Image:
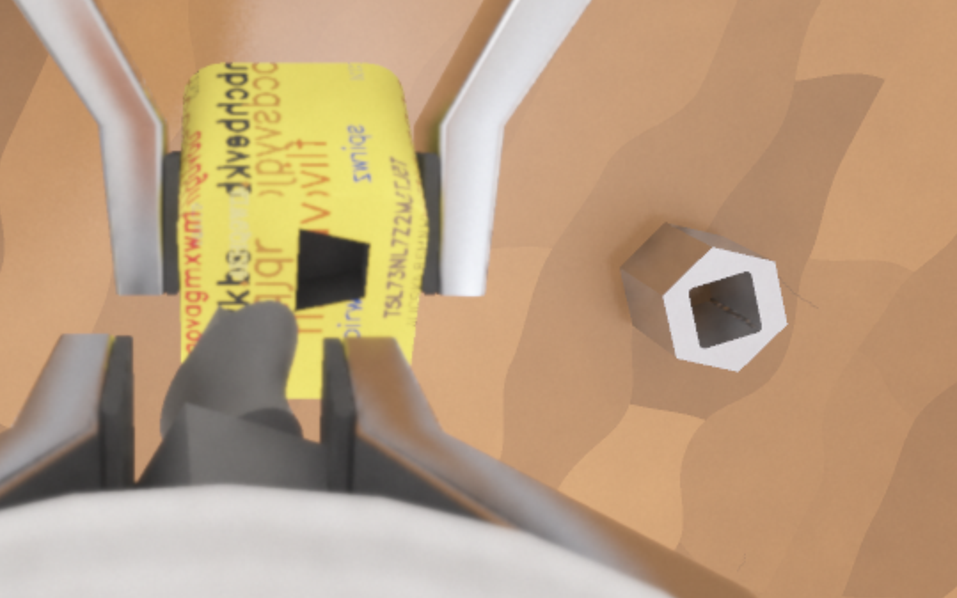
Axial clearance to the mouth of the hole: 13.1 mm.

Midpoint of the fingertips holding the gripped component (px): (226, 436)
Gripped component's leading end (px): (227, 347)
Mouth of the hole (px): (332, 271)

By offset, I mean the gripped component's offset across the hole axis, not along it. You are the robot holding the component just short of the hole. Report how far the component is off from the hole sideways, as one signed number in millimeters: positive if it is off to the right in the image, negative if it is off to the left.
-11.8 mm

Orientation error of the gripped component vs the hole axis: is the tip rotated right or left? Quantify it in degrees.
Right, 1°

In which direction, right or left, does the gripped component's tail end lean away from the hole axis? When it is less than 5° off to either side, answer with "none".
none
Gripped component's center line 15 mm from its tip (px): (226, 458)

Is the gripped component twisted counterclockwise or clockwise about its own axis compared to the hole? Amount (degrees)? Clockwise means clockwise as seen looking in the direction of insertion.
Clockwise, 23°

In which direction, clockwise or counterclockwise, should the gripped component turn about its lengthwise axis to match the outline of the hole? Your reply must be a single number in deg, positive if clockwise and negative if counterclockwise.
-23
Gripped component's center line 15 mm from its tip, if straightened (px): (228, 458)

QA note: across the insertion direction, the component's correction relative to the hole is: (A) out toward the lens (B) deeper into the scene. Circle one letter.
B

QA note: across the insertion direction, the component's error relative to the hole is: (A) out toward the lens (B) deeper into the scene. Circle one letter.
A
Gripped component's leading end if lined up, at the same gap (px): (340, 354)
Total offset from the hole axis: 11.9 mm
